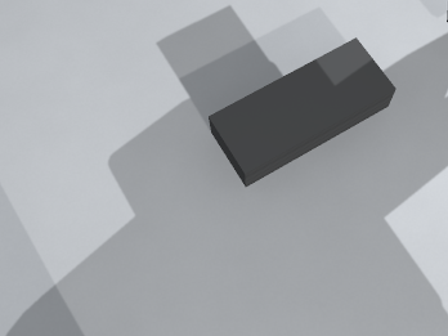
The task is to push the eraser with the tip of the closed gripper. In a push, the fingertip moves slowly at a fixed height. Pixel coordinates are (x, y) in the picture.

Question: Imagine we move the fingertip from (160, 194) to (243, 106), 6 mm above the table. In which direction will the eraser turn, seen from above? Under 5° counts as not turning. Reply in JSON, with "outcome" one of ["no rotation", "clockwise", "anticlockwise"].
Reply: {"outcome": "clockwise"}
